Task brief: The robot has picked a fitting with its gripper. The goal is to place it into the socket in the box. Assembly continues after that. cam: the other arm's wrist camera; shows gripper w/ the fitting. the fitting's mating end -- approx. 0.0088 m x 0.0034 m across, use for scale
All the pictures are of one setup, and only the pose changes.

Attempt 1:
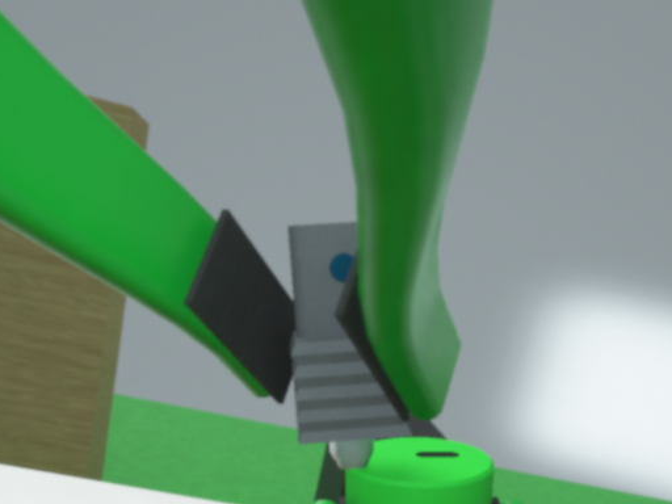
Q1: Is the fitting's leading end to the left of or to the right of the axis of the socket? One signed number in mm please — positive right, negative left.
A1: -17.0
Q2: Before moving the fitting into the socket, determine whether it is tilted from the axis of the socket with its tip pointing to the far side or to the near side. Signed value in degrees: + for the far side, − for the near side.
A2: -1
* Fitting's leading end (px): (353, 467)

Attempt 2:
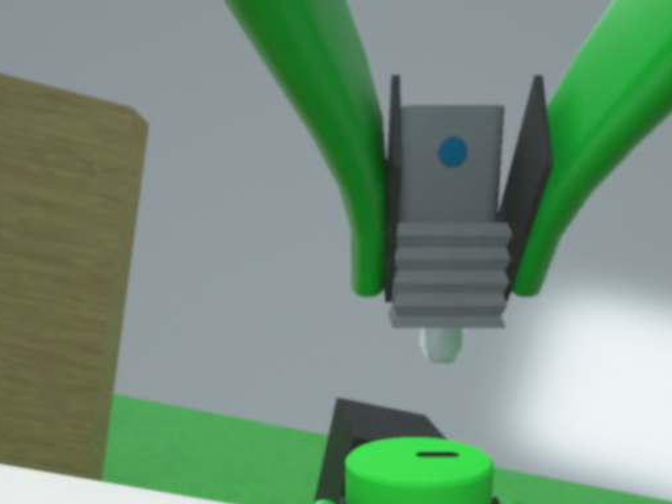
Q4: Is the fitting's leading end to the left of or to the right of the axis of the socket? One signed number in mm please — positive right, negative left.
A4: 0.0
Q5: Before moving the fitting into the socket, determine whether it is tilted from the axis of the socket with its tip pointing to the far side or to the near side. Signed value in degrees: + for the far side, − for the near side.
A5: 0
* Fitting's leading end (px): (441, 362)

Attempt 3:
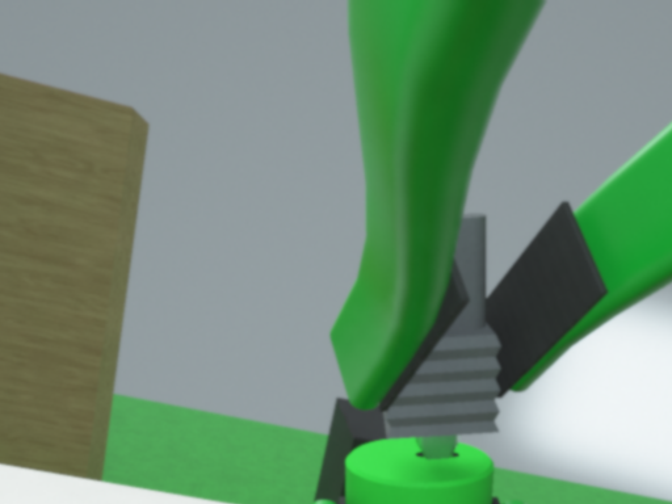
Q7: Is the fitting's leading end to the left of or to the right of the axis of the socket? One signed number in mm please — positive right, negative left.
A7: 0.2
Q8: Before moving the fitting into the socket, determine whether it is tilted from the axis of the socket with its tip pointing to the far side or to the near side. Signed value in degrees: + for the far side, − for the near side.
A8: 4
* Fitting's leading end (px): (438, 457)

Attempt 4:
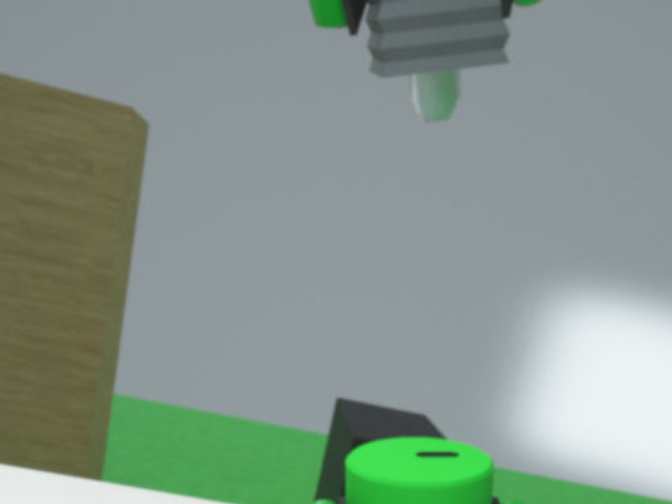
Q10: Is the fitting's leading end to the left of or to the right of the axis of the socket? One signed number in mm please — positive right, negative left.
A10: -2.6
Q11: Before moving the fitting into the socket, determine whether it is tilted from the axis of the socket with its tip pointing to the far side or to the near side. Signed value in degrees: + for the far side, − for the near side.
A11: 13
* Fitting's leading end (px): (436, 120)

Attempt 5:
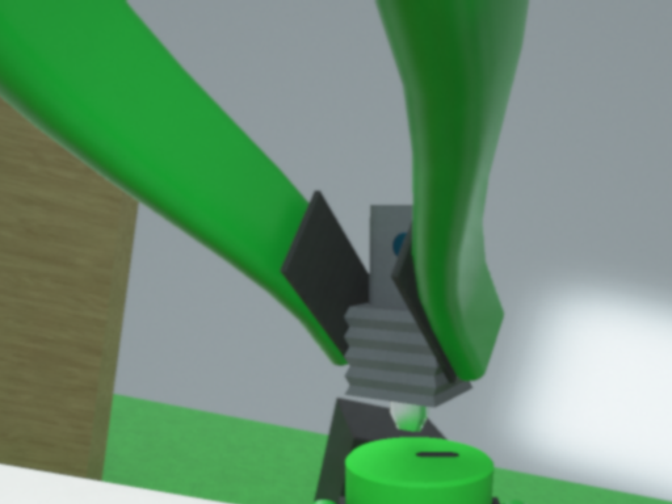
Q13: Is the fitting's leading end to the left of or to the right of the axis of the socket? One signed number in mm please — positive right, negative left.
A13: -6.2
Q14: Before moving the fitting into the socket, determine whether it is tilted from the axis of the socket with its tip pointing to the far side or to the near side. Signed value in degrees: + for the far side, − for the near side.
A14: 0
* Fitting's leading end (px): (408, 429)

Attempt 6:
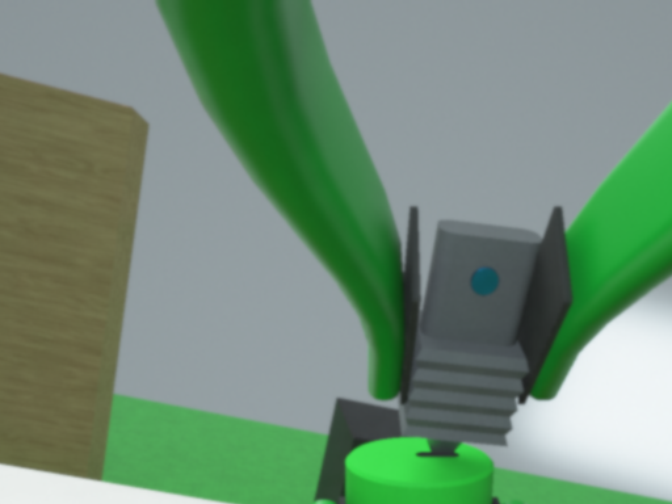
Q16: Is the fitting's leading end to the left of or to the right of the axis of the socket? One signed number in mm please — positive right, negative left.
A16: 0.8
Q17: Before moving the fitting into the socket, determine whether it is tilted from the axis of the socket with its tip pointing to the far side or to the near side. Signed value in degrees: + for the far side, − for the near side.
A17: 13
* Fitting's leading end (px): (441, 450)

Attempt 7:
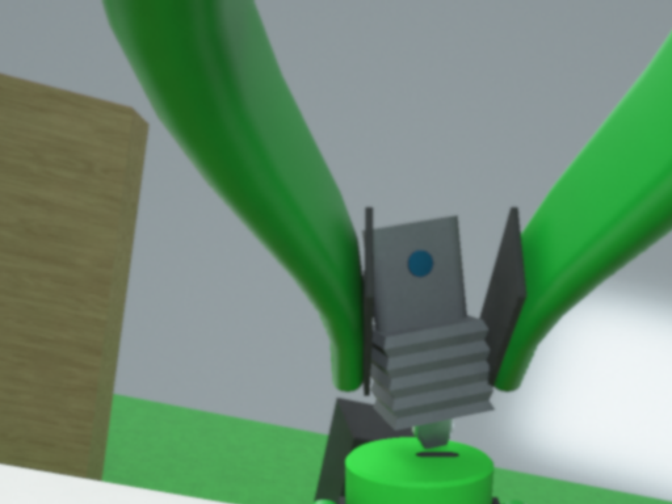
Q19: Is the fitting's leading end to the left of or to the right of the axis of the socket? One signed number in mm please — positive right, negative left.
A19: -0.5
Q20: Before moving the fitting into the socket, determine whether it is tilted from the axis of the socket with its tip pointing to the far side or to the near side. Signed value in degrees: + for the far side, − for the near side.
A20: 1
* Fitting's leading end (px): (435, 446)

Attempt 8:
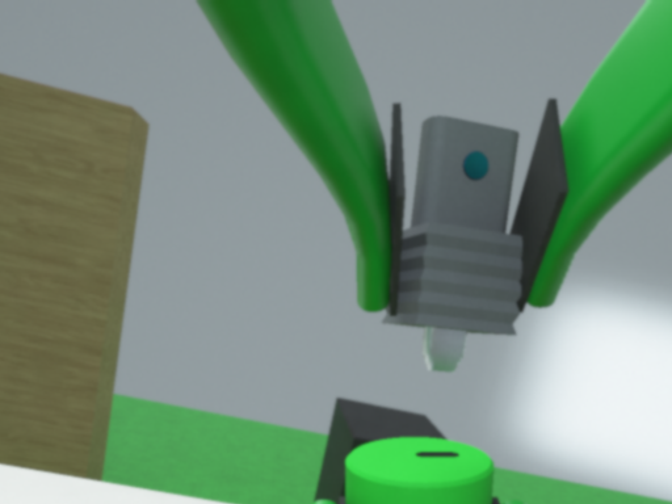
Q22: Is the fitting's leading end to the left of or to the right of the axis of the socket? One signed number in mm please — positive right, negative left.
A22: 0.0
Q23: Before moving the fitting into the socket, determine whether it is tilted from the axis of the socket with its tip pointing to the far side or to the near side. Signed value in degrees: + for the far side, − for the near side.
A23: -10
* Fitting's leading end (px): (440, 371)
